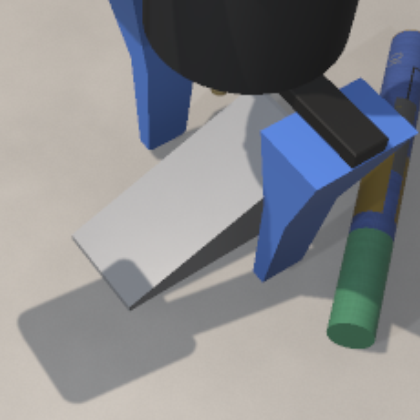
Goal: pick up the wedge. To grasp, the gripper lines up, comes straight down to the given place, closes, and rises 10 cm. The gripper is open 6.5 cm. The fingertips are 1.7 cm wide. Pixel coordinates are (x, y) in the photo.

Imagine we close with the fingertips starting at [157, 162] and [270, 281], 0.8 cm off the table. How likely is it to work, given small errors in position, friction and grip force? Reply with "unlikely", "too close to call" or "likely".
likely
